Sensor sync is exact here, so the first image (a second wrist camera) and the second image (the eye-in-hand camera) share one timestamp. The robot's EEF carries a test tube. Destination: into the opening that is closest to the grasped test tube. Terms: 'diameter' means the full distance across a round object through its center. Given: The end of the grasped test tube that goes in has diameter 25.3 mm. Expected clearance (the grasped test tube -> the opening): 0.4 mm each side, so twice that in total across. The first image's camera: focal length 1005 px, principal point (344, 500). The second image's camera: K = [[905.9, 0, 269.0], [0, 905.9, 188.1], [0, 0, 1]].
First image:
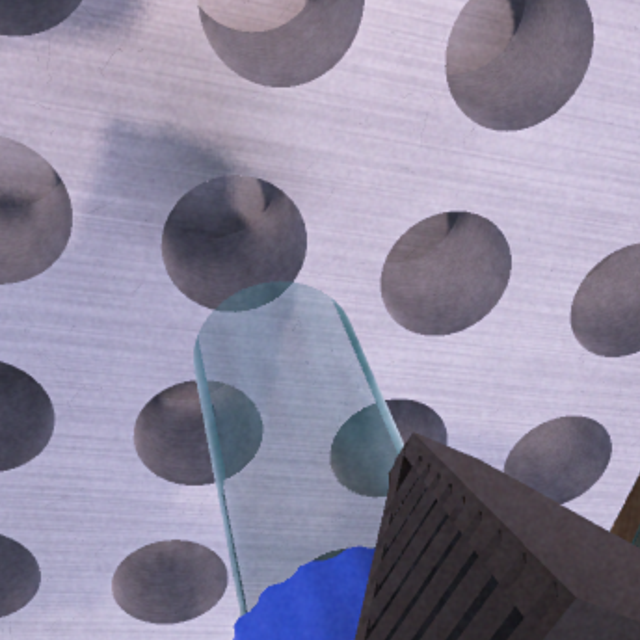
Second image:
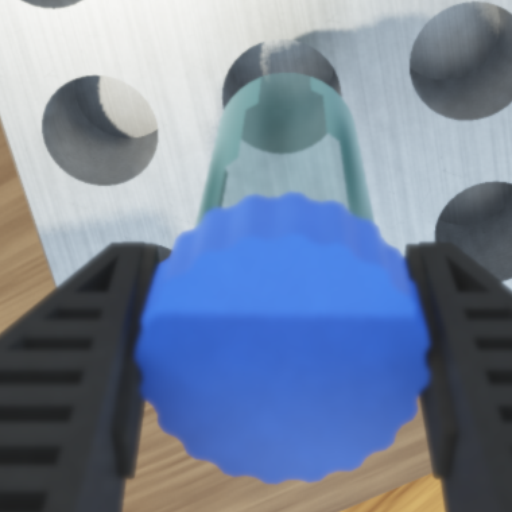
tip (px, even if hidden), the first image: (274, 353)
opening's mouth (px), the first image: (235, 246)
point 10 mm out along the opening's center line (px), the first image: (242, 272)
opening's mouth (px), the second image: (281, 97)
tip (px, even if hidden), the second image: (286, 138)
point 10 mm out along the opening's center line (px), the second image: (281, 112)
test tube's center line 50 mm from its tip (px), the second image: (284, 265)
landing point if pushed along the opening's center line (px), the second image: (287, 87)
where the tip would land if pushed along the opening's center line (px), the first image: (245, 257)

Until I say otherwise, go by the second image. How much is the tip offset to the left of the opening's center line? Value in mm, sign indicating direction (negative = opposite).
-1

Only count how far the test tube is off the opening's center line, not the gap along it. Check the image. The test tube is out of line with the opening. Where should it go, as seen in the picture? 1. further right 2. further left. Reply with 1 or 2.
2

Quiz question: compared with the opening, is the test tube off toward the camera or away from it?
Toward it
